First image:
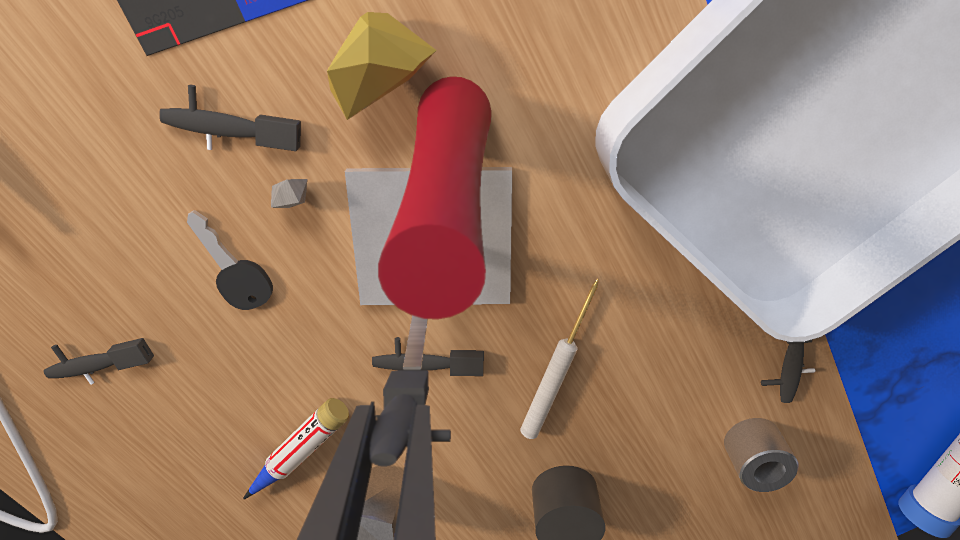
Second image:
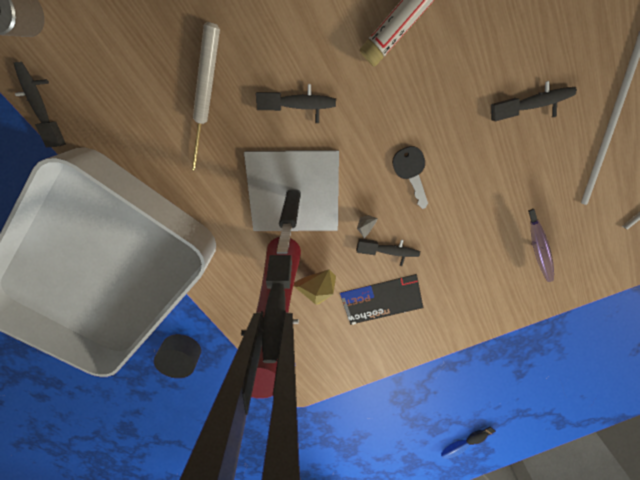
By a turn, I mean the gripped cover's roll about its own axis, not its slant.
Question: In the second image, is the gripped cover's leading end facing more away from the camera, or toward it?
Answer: away
